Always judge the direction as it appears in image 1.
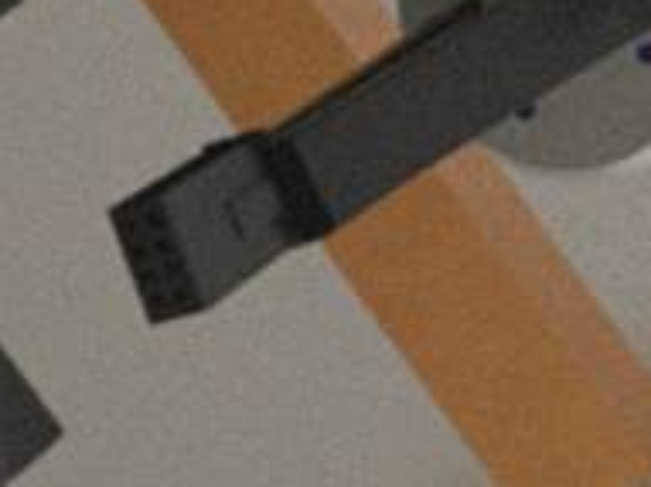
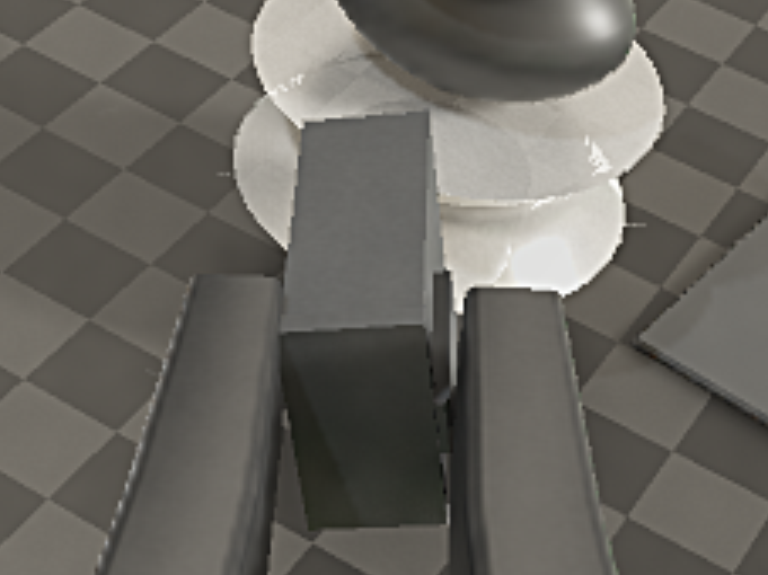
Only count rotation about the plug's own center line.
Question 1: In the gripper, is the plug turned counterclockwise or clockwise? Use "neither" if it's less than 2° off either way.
Clockwise

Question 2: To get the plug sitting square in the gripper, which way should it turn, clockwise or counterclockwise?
Counterclockwise
